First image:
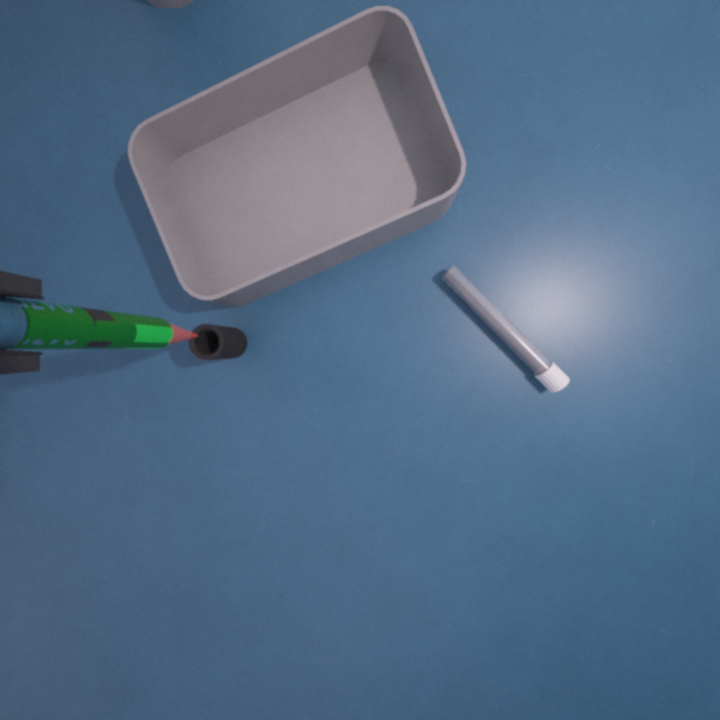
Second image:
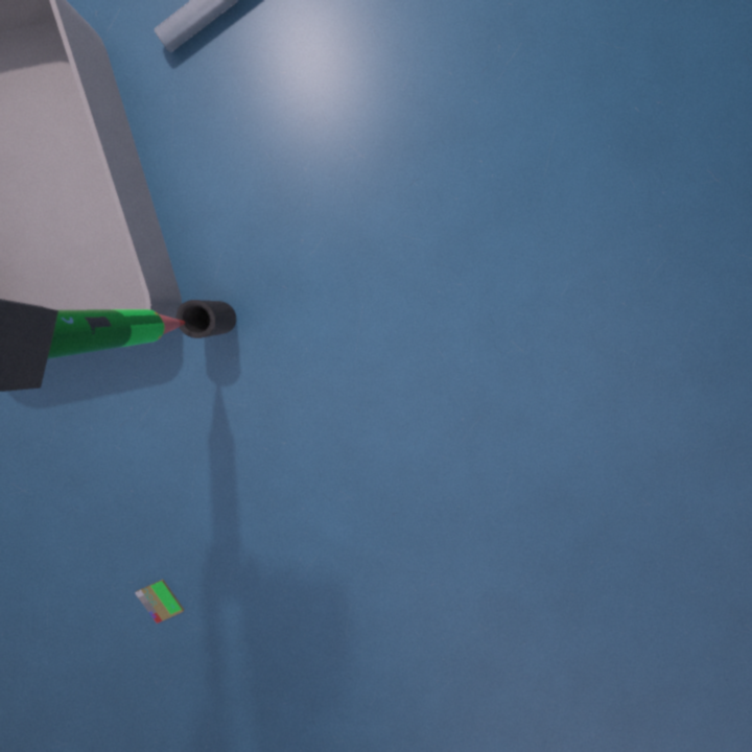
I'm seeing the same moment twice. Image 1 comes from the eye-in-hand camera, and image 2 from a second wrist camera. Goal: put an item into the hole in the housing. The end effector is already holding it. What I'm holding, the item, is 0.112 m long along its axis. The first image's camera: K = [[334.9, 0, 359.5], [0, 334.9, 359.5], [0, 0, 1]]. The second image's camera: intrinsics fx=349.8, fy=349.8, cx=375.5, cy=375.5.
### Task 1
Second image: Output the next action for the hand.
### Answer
Shift the item 1.4 mm up in the image and 4.2 mm closer to the camera. Then slide it straight in.
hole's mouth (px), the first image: (205, 342)
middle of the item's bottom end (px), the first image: (196, 335)
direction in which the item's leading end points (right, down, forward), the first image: [0.07, -0.04, 1.00]
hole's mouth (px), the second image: (195, 319)
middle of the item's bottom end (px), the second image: (183, 322)
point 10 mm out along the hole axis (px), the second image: (187, 319)
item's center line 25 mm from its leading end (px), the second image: (158, 324)
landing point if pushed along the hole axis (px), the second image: (188, 322)
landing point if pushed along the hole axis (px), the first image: (201, 336)
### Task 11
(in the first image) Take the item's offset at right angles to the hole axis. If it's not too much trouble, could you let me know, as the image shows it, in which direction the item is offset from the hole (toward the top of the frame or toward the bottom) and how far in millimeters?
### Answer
Toward the top of the frame, 3.5 mm
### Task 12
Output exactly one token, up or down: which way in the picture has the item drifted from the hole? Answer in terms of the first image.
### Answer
up
